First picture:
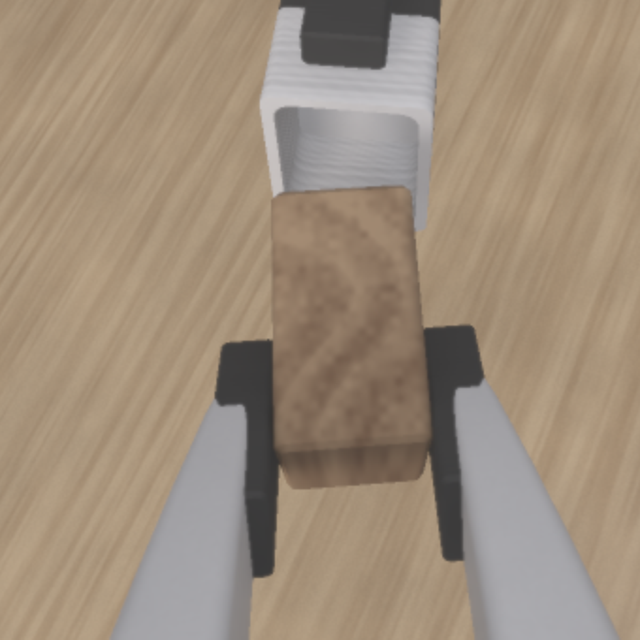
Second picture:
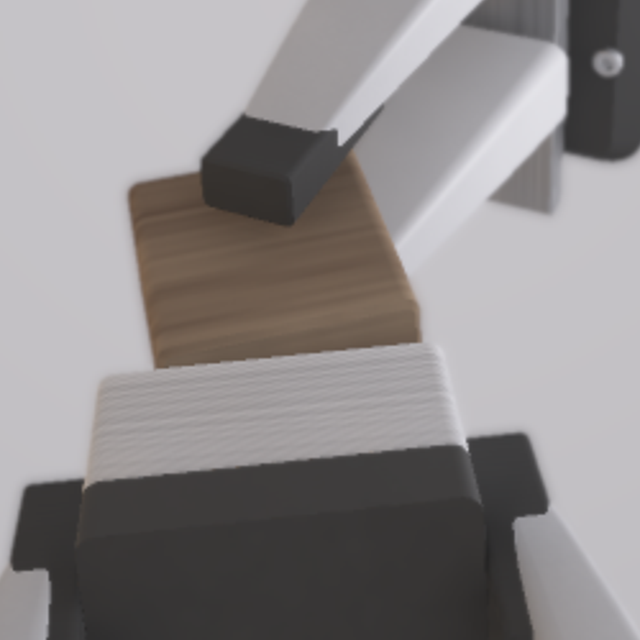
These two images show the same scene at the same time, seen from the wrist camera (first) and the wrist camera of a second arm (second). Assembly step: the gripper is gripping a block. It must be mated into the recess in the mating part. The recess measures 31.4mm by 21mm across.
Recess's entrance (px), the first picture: [348, 169]
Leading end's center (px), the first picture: [342, 225]
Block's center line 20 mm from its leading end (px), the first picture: [350, 369]
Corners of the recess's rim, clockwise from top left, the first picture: [272, 104], [419, 115], [415, 225], [286, 215]
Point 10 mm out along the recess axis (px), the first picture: [340, 228]
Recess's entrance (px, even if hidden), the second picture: [279, 461]
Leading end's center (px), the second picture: [296, 393]
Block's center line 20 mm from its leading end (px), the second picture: [263, 278]
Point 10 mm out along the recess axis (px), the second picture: [276, 403]
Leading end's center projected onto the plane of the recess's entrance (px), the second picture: [301, 454]
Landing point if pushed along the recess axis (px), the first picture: [351, 161]

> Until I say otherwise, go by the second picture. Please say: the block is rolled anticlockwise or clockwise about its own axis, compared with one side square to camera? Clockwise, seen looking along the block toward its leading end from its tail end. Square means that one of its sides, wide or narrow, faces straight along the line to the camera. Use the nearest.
Anticlockwise

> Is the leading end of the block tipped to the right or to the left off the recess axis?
Right

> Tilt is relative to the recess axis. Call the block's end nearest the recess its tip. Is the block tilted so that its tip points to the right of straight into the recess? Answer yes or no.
yes

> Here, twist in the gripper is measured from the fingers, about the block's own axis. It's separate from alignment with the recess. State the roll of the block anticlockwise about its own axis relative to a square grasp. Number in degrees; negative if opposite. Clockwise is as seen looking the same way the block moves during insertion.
-1.0

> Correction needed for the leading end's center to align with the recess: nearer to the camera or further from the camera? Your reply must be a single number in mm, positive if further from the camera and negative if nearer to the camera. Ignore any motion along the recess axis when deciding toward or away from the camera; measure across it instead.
+0.5

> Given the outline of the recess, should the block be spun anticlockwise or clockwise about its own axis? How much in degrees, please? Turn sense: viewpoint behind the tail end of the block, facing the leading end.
Anticlockwise, 1.0°

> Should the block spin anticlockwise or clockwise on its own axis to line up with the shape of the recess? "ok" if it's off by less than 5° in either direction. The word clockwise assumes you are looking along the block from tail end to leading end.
ok

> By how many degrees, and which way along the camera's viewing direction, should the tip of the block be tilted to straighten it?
9.1° toward the camera

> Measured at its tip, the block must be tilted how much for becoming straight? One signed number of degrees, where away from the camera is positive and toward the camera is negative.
-9.1°
